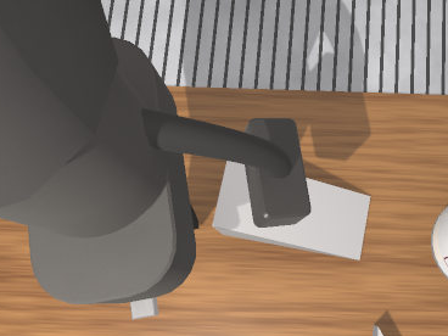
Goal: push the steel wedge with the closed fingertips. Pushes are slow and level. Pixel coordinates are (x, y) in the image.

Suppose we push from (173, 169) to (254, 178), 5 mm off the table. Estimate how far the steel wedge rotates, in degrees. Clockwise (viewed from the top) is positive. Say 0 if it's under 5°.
16
